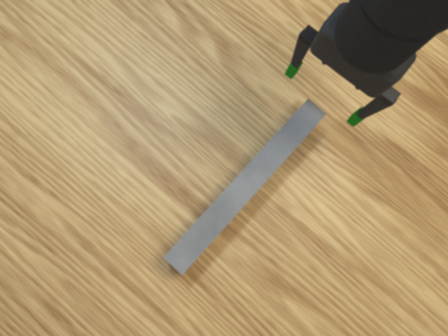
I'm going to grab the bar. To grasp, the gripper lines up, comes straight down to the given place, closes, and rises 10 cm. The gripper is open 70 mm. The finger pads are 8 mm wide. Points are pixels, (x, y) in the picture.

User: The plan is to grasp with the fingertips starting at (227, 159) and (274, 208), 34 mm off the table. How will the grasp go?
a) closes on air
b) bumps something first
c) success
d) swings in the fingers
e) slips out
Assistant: a
